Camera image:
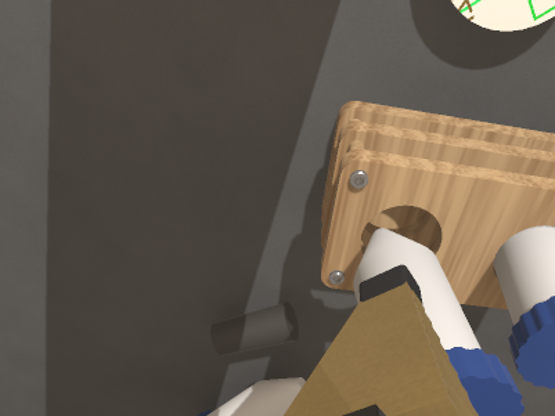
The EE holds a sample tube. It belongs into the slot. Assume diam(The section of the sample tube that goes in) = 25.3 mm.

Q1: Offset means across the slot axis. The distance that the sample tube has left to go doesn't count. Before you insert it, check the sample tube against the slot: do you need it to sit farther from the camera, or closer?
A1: Farther

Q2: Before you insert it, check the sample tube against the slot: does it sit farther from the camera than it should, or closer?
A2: Closer

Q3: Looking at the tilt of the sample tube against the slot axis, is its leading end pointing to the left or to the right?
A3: left

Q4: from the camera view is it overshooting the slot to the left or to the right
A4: to the left

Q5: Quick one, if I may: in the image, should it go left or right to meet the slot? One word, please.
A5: right

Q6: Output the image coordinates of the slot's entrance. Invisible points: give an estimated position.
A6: (401, 241)

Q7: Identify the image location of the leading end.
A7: (381, 236)

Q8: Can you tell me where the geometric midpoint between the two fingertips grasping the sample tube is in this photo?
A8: (420, 330)

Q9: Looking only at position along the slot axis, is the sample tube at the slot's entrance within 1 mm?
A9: yes

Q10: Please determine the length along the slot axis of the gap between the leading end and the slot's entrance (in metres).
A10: 0.0006 m

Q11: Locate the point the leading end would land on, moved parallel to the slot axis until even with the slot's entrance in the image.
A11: (381, 235)
